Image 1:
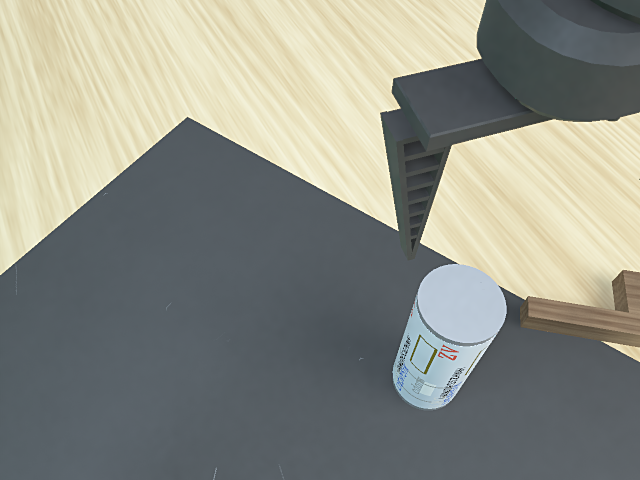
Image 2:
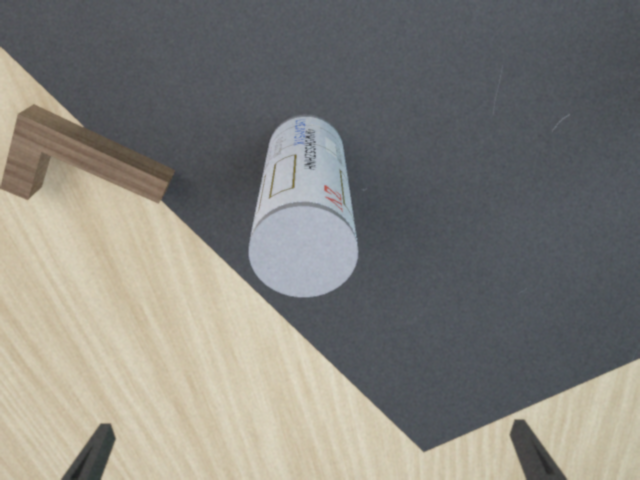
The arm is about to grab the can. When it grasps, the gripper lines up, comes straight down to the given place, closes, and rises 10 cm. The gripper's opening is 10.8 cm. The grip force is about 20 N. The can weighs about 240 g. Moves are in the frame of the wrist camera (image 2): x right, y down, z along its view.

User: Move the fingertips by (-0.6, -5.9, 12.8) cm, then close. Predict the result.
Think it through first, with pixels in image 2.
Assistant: Open fingertips: (203, 225) and (405, 224)
Their height above the table: 10.6 cm
Way in: clear.
The fingers overlap it by 2.8 cm from their tips.
Width at the pads: 5.2 cm
Once gripped, the pads press on it head-on.
Weight: about 240 g
Center of mass: (305, 192), 0.1 cm horizontally from the middle of where it's gripped
The pads can hold that.
Answer: It's held firmly, and lifts cleanly.

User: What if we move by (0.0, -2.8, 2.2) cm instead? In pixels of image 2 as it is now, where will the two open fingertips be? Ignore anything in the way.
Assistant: (143, 313) and (484, 311)

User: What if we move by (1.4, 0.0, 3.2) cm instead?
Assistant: (196, 393) and (516, 391)
